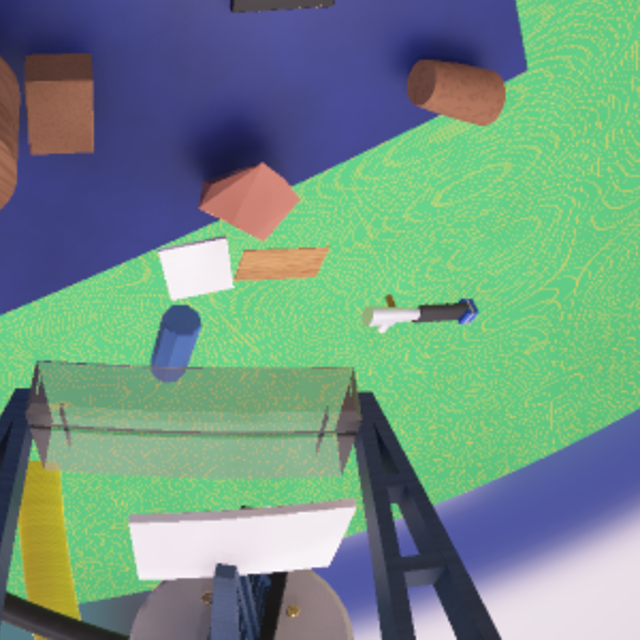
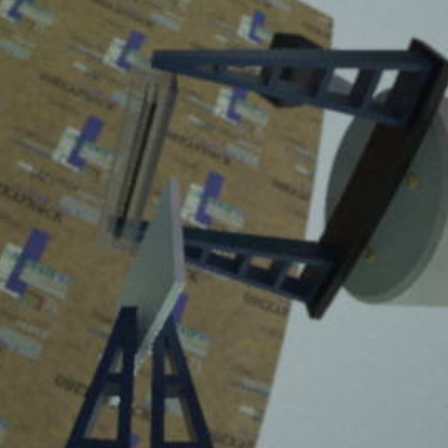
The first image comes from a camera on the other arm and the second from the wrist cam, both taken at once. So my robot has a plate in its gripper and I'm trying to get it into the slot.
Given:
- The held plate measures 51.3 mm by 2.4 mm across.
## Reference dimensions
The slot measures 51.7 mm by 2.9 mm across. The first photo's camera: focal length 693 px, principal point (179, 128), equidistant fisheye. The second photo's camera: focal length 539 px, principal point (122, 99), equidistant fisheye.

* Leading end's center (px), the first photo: (244, 513)
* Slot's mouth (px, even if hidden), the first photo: (193, 452)
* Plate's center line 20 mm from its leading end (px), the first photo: (239, 545)
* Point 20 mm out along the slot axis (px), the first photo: (192, 492)
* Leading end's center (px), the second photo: (144, 245)
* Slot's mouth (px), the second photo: (132, 177)
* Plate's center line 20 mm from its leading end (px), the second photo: (143, 293)
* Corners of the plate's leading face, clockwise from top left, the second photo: (169, 174), (178, 177), (123, 302), (116, 300)
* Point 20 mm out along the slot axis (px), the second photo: (130, 216)
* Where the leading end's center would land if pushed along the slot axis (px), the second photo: (145, 210)
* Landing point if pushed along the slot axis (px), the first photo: (249, 480)
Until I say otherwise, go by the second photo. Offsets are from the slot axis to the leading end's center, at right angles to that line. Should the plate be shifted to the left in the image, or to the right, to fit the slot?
It should be shifted to the left.
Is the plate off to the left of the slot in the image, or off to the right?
It's off to the right.
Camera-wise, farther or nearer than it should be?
Farther
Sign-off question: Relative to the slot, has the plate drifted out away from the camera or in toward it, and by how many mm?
Out away from the camera, 13 mm
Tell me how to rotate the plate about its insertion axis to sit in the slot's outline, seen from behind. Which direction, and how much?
Counterclockwise, 5 degrees
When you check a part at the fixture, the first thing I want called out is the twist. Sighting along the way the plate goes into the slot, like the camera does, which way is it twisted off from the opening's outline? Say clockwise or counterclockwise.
clockwise
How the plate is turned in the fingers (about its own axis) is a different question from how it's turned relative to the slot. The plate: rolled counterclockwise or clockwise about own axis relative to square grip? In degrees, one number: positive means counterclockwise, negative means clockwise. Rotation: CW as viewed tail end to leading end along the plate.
-17
